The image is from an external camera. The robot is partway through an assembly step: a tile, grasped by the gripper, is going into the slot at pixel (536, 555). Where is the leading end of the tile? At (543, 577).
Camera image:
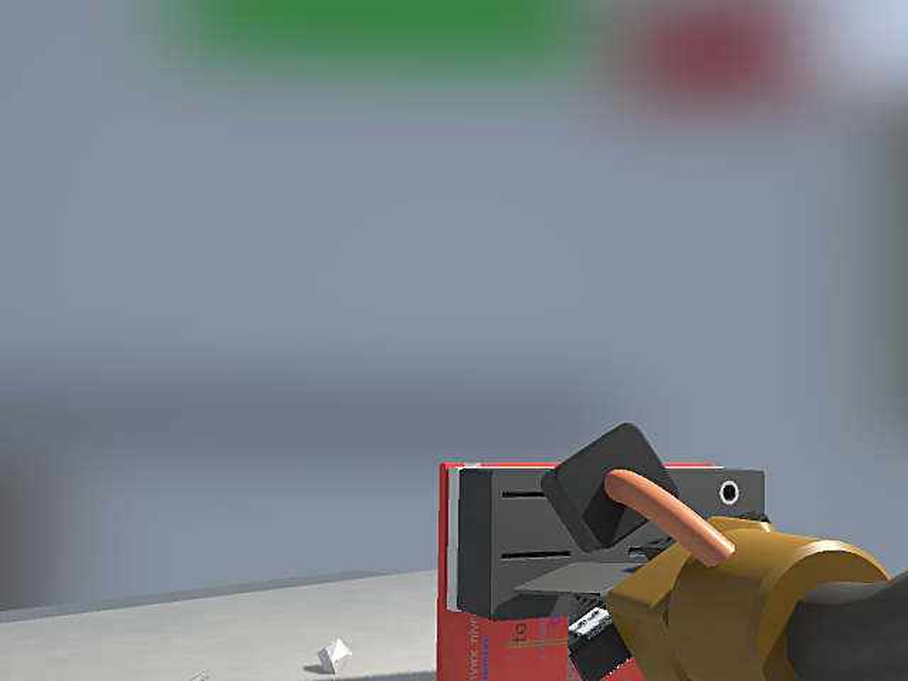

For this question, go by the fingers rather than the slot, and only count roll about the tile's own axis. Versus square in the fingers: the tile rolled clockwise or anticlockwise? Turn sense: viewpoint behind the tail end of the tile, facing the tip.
Clockwise
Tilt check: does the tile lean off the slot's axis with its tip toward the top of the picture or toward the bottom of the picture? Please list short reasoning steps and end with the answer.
Tip at (543, 577)
50 mm back along its center line: (598, 579)
If it were straight, that would be at (593, 588)
The difference has a component of 10.4 px toward the top of the picture
At about 1.95 px/mm, that's 10.4 / 1.95 = 5.3 mm
Its tail end leans asin(5.3 / 50) = 6° that way, so its tip points toward the bottom of the picture
Answer: Down
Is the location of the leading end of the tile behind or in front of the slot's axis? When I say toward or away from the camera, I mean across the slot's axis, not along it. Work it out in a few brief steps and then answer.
Tip at (543, 577), slot at (536, 555)
Gap along the axis ≈ 4.3 mm
Pushed straight in, it lands at (539, 576)
Its miss has a component of 6.5 px away from the viewer
Scale that way ≈ 1.53 px/mm
Offset = 6.5 / 1.53 = 4.2 mm
Answer: Behind
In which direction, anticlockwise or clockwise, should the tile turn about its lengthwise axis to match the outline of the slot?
Clockwise
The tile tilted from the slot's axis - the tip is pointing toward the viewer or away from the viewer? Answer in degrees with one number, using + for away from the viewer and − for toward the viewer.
-3
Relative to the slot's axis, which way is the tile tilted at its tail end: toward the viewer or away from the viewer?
Away
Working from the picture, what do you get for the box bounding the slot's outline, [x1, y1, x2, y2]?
[502, 551, 570, 559]
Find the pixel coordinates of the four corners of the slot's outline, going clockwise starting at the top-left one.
(502, 554), (570, 551), (570, 556), (502, 559)
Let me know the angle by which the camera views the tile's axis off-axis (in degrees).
35°
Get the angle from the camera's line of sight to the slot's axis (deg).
32°
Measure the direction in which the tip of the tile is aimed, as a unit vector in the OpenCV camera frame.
[-0.51, 0.15, 0.84]
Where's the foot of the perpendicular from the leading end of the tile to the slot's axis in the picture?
(540, 556)
